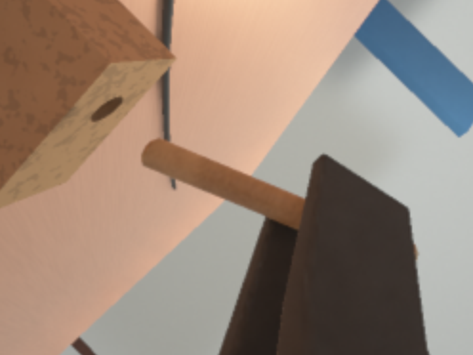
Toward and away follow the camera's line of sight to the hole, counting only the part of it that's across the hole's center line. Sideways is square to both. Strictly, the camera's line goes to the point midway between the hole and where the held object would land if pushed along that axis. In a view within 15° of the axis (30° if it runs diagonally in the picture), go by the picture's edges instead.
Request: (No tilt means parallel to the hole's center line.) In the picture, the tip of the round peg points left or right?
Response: left
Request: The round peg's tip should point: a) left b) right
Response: b
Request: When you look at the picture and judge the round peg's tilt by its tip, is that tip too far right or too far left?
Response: The tip is too far left.
